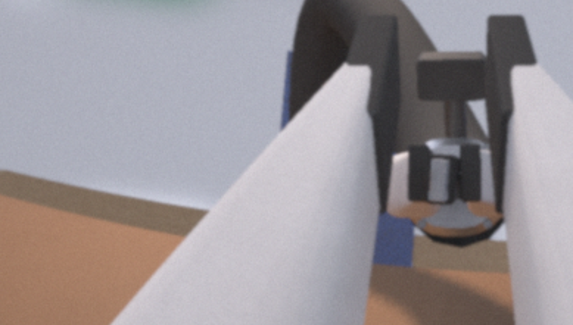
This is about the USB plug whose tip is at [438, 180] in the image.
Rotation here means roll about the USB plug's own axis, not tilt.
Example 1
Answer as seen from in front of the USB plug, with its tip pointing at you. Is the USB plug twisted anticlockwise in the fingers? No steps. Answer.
No
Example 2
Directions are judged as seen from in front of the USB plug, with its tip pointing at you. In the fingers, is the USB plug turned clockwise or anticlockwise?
Clockwise
